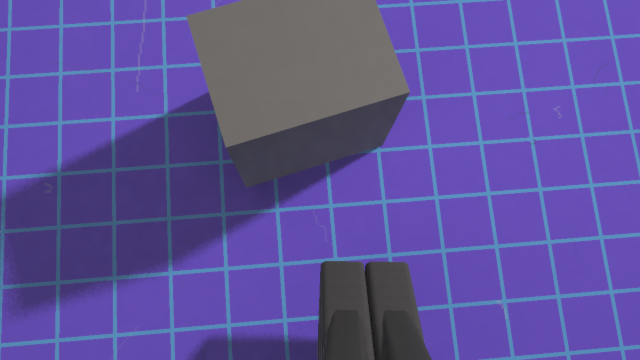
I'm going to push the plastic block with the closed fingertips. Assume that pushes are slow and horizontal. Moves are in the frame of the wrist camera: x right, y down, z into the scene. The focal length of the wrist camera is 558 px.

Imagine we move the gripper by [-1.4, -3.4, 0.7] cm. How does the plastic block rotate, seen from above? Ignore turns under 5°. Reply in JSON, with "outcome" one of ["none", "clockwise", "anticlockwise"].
{"outcome": "clockwise"}

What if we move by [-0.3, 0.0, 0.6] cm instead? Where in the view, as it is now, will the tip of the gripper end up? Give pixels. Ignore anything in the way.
[339, 297]
